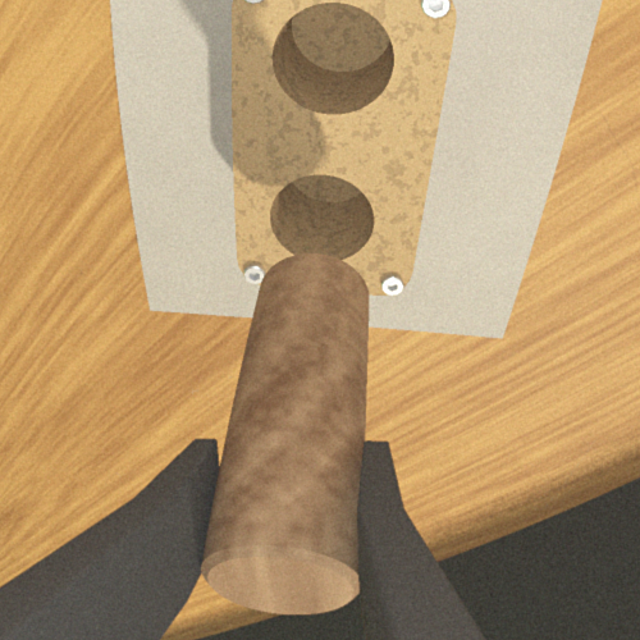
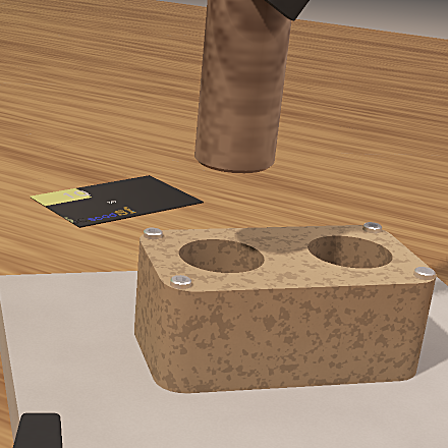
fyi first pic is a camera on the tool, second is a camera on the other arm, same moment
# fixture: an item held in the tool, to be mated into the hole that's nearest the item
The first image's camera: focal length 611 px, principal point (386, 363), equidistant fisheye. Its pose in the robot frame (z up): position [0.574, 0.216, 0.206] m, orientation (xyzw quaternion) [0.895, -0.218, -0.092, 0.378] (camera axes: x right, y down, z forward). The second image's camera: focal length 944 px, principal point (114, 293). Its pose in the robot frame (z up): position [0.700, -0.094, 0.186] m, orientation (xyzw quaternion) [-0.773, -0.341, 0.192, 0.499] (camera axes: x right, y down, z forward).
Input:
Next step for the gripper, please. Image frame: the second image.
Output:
It's lined up and straight, so slide it straight in.
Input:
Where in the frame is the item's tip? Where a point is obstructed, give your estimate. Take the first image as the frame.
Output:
(314, 295)
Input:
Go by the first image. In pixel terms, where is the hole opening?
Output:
(321, 220)
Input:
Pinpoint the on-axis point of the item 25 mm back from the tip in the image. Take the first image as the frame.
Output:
(304, 372)
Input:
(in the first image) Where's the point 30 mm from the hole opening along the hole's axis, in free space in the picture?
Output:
(311, 287)
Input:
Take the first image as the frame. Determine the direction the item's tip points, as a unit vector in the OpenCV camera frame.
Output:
[0.00, -0.72, 0.70]
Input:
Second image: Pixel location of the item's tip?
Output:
(233, 161)
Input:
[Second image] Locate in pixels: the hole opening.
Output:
(221, 255)
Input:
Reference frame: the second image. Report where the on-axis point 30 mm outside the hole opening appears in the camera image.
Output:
(229, 171)
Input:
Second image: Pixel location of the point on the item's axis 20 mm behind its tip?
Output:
(240, 101)
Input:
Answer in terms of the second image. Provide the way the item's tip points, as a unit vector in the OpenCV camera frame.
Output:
[-0.04, 0.90, 0.43]
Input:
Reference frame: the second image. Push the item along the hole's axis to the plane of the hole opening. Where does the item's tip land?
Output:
(224, 256)
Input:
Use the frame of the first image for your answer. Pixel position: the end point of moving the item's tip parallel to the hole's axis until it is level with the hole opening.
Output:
(325, 218)
